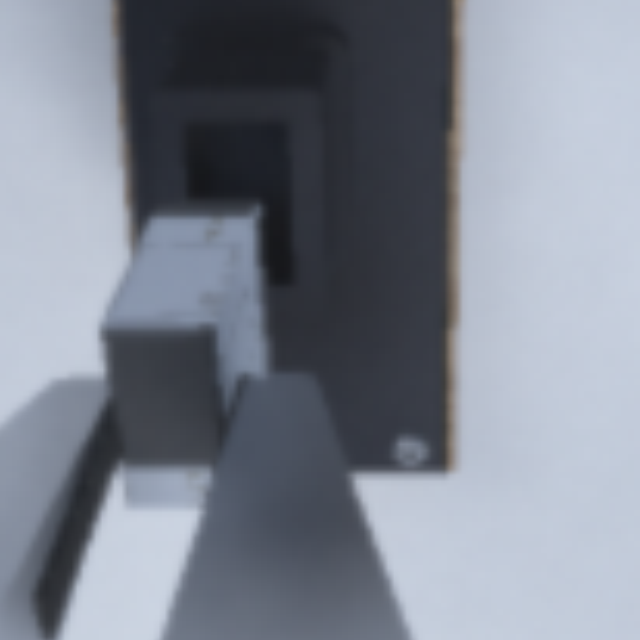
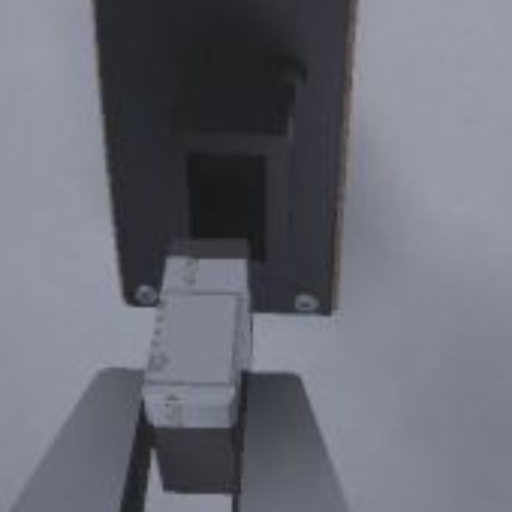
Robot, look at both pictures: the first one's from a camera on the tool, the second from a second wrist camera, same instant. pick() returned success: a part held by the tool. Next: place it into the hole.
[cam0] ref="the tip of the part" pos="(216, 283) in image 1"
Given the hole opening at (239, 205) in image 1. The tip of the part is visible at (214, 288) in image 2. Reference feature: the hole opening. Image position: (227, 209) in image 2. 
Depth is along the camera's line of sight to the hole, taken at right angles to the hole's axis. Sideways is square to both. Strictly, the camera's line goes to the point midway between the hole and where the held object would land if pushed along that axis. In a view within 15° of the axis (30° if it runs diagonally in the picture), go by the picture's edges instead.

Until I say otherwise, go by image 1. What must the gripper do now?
It's lined up and straight, so guide it straight in.
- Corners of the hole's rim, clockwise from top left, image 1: (182, 120), (289, 120), (294, 287), (192, 286)
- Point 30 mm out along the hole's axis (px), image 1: (201, 319)
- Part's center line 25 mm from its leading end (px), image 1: (176, 399)
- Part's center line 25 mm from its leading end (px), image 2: (198, 422)
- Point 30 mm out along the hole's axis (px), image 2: (208, 341)
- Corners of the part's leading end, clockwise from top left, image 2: (178, 240), (242, 240), (248, 333), (189, 331)
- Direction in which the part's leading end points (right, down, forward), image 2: [-0.07, -0.50, 0.86]
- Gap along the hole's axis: 20.1 mm
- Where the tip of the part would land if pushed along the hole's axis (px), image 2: (227, 205)
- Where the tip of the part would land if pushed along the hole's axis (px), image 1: (240, 211)
